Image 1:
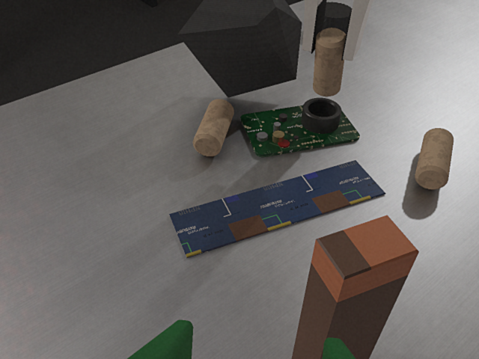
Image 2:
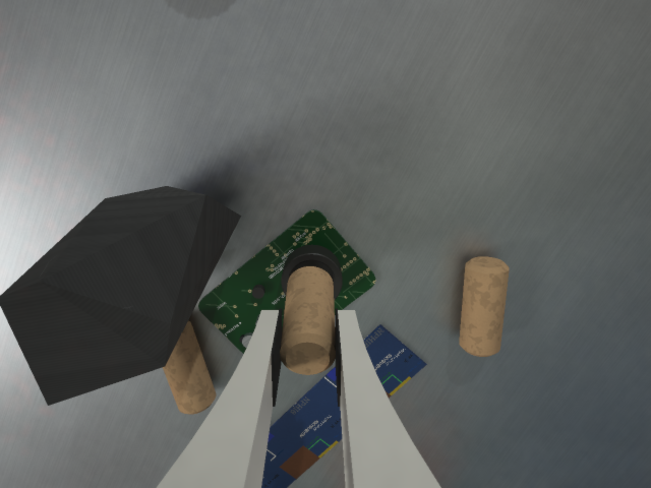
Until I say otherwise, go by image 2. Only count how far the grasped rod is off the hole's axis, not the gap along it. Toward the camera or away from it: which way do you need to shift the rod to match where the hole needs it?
Away

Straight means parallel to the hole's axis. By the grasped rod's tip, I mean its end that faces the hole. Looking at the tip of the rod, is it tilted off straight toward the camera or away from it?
Toward

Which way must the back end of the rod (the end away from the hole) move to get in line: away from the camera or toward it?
Toward it
